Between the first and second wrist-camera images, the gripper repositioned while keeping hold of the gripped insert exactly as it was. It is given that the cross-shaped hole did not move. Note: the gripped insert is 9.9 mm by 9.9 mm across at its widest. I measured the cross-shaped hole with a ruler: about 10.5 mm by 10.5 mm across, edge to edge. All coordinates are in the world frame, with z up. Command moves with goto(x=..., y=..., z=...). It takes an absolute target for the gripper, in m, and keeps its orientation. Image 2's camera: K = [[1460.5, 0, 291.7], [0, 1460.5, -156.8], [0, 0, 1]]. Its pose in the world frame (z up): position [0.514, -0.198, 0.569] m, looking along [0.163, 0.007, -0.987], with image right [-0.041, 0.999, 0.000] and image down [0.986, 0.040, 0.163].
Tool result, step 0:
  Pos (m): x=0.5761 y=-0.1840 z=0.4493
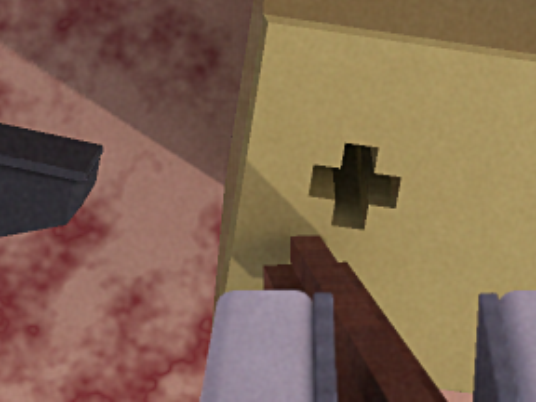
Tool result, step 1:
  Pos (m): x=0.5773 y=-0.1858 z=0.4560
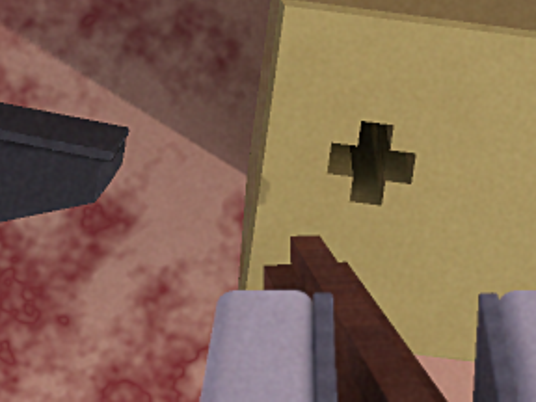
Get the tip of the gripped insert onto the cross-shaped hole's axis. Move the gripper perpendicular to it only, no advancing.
goto(x=0.5666, y=-0.1780, z=0.4560)
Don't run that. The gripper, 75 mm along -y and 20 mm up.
goto(x=0.5773, y=-0.2608, z=0.4760)
